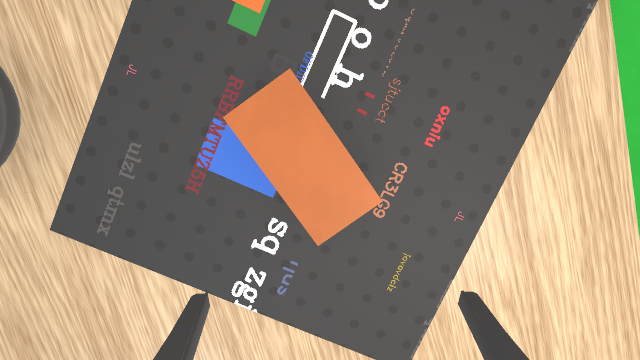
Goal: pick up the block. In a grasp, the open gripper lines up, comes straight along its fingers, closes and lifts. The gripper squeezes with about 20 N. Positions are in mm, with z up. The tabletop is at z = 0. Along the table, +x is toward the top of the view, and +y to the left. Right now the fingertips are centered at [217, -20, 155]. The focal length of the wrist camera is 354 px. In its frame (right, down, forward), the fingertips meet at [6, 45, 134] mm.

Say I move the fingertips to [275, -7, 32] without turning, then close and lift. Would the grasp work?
Yes

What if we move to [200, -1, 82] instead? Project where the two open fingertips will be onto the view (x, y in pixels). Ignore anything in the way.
[212, 267] and [374, 266]

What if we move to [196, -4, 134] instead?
[189, 320] and [402, 318]

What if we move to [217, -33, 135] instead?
[253, 276] and [470, 275]

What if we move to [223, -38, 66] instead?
[278, 221] and [428, 221]

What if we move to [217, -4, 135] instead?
[185, 276] and [404, 275]

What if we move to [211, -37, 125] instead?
[264, 279] and [466, 277]

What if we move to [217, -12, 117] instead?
[214, 261] and [410, 260]

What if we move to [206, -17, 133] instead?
[219, 298] and [431, 296]
